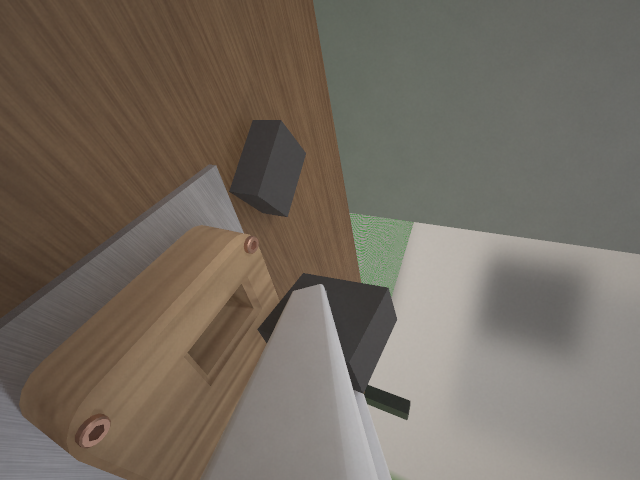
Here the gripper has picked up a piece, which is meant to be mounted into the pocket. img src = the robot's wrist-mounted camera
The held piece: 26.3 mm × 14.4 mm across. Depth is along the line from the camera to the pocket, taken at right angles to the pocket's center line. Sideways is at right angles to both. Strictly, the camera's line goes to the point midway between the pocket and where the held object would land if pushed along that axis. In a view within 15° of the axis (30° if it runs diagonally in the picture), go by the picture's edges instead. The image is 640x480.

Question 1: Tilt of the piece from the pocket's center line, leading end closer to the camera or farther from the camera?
Farther
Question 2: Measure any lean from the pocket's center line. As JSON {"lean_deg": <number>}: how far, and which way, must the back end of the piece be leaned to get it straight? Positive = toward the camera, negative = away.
{"lean_deg": -14}
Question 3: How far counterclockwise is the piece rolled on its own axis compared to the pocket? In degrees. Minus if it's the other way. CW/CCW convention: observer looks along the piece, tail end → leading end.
-2
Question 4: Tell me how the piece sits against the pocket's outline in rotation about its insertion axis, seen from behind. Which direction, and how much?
Clockwise, 2 degrees
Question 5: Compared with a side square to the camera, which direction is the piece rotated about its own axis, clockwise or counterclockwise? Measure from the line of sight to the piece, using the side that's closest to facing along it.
Clockwise
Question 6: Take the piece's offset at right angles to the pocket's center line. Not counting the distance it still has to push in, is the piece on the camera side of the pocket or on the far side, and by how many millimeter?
On the far side, 9.6 mm.
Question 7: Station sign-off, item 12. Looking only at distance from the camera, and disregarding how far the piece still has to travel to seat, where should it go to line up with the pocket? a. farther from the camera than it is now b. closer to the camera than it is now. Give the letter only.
b
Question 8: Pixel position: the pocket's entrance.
[229, 329]
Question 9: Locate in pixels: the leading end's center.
[289, 313]
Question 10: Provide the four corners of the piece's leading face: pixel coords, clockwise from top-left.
[302, 272], [315, 300], [275, 356], [257, 329]
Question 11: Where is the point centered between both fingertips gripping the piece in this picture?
[319, 310]
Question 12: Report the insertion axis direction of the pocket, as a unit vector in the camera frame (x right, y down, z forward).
[-0.90, -0.17, 0.40]
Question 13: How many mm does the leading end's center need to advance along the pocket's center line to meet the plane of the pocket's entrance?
14.4 mm
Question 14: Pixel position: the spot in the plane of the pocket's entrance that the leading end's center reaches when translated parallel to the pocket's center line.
[256, 302]
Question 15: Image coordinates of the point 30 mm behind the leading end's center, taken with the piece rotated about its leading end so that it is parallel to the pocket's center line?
[372, 338]
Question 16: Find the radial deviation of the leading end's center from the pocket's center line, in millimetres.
14.7 mm
